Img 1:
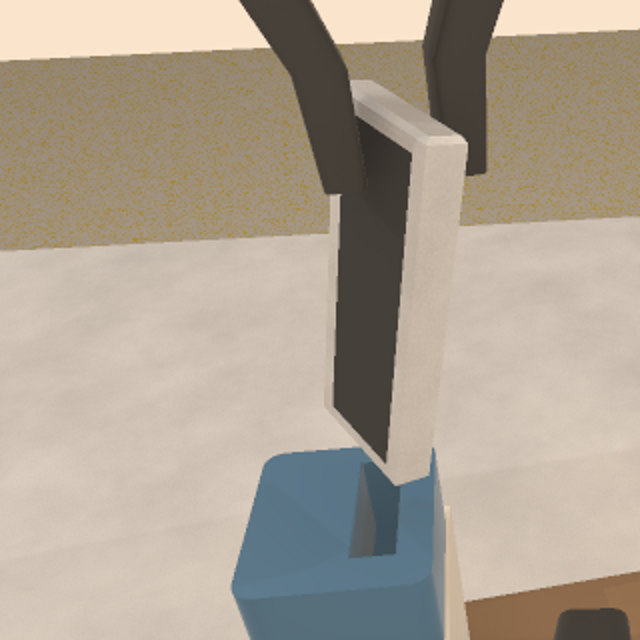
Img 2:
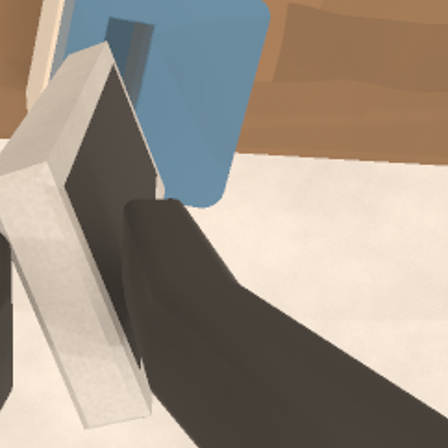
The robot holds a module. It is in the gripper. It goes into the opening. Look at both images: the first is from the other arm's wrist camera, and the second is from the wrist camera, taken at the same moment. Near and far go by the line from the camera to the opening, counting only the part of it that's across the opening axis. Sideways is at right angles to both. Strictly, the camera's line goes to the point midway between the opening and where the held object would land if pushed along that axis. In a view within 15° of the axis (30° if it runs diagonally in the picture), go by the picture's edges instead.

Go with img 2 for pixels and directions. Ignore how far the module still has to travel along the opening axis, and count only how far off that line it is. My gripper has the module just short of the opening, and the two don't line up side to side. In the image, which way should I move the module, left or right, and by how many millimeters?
Right, 2.6 mm
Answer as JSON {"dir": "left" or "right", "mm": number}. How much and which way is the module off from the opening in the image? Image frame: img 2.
{"dir": "left", "mm": 2.6}
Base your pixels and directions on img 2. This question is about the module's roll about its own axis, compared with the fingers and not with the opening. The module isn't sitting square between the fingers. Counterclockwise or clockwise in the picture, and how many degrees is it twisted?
Counterclockwise, 22°
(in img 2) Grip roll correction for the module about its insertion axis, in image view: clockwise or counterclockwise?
clockwise
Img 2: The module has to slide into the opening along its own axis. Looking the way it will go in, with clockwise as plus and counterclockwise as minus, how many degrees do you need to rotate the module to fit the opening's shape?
+33°
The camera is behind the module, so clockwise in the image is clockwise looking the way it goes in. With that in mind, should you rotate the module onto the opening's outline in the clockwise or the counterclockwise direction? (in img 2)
Rotate it in the clockwise direction.
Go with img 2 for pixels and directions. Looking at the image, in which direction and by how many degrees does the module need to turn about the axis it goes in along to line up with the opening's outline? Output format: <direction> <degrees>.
clockwise 33
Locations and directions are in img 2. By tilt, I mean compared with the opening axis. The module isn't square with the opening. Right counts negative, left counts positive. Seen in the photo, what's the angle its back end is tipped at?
11°
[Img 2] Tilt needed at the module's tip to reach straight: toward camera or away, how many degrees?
Toward, 6°
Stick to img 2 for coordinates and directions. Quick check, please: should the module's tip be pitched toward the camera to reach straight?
Yes
